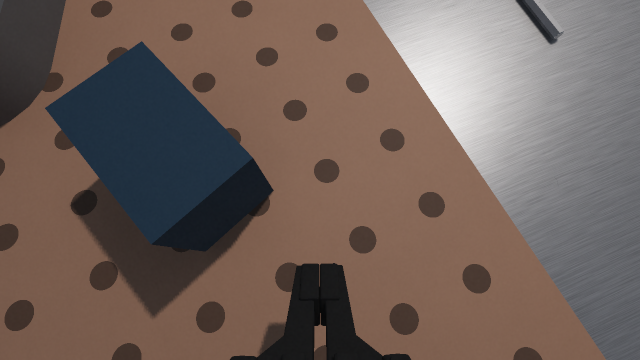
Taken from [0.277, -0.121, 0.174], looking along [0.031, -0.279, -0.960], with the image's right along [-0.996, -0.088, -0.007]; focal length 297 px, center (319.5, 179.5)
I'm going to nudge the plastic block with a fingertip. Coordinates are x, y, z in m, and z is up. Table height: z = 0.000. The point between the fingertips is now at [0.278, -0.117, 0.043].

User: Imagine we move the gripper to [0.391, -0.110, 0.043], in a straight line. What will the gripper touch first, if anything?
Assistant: Nothing
